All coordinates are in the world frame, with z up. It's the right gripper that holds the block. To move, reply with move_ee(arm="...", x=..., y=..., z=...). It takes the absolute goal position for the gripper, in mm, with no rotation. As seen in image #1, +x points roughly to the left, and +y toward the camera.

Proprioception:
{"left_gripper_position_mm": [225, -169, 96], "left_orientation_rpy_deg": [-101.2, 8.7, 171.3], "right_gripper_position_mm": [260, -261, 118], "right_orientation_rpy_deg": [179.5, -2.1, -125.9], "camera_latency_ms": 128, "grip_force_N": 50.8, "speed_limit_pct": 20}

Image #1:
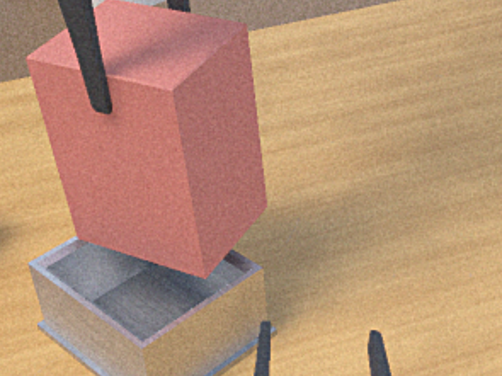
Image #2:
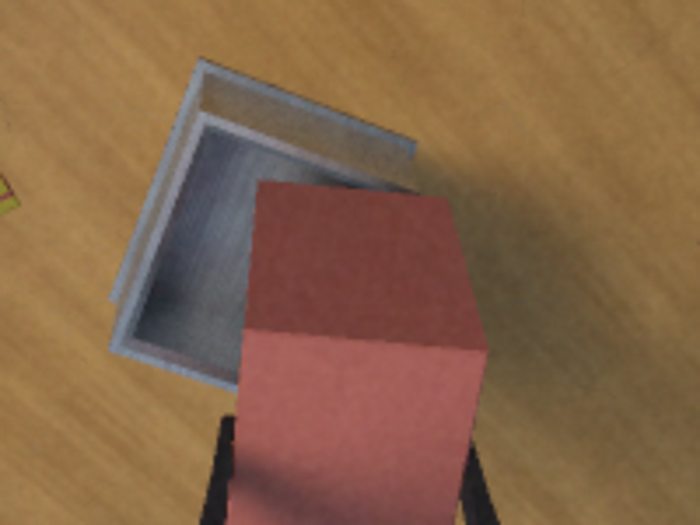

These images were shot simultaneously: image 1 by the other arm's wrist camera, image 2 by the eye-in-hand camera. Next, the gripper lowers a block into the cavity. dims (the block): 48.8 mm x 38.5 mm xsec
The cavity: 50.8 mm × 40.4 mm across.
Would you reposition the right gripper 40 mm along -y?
move_ee(arm="right", x=260, y=-301, z=118)
